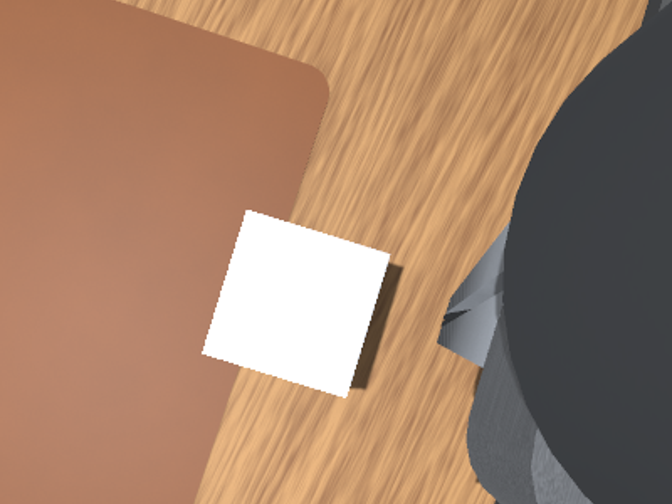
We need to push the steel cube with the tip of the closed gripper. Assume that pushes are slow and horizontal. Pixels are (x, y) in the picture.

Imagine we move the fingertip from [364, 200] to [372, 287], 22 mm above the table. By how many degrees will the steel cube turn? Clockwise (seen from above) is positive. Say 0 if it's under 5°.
27
